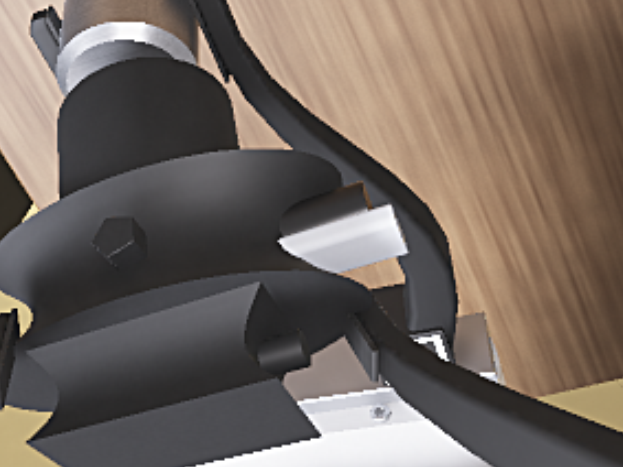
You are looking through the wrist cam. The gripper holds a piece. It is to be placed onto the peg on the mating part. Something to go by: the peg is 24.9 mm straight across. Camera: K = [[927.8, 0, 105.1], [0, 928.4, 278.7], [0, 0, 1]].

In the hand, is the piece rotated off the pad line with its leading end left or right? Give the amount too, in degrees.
0°
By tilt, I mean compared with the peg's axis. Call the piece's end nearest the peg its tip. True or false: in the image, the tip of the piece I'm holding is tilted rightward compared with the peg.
False
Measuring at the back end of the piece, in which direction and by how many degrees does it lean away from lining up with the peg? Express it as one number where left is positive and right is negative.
-6°
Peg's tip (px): [126, 85]
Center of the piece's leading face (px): [145, 121]
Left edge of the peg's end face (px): [66, 82]
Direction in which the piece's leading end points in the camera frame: [-0.05, -0.83, 0.55]
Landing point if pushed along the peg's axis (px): [146, 85]
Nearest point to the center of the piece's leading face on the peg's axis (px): [124, 122]
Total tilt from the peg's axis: 6°
